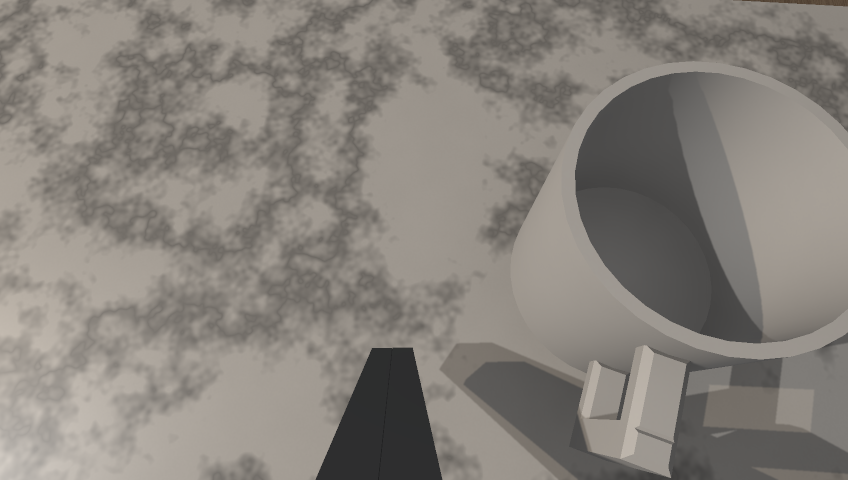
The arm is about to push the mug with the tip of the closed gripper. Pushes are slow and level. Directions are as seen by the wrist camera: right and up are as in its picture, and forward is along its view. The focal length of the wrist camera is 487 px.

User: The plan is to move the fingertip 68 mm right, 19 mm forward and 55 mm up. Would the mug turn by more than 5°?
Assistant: Yes.

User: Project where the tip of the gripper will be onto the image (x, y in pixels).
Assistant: [581, 197]

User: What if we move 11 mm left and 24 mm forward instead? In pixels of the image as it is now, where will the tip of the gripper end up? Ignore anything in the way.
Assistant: [369, 344]

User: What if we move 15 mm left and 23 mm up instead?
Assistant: [349, 290]

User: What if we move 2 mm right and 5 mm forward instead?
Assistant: [400, 355]

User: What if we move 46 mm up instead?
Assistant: [393, 219]

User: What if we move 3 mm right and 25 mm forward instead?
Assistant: [406, 342]
